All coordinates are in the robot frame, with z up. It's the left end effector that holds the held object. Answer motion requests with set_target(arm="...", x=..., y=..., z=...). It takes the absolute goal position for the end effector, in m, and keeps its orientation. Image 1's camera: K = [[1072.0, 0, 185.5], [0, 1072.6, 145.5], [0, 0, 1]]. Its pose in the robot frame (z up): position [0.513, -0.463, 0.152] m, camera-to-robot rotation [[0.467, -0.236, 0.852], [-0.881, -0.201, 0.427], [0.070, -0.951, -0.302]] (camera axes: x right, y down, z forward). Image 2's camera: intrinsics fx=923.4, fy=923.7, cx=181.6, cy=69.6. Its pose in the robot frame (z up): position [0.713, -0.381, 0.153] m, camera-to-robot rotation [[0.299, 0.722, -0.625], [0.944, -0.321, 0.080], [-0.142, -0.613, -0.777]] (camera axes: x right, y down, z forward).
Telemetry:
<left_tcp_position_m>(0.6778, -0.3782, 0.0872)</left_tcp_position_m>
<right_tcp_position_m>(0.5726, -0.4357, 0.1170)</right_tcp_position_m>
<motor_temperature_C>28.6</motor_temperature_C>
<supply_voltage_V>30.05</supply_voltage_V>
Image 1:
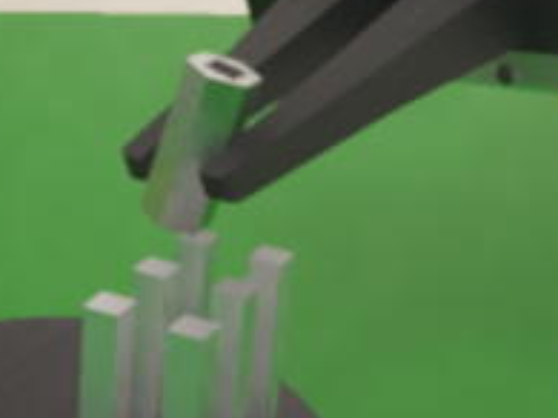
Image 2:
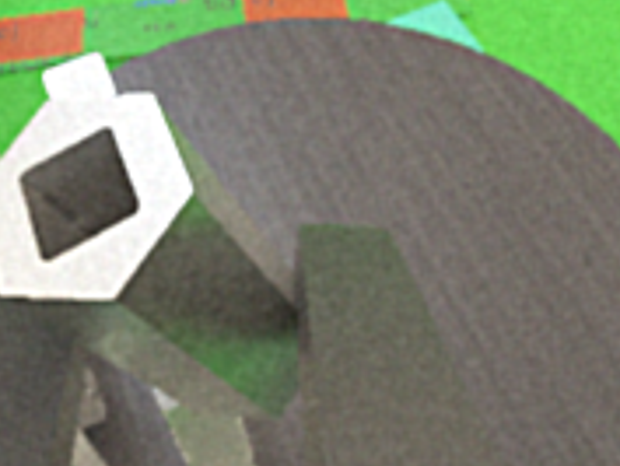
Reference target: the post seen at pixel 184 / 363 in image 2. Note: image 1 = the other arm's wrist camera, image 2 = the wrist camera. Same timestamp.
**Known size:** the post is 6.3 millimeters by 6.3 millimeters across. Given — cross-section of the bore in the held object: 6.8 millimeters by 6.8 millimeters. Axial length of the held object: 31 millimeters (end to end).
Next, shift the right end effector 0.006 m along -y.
set_target(arm="right", x=0.5726, y=-0.4417, z=0.1170)

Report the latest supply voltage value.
30.05 V
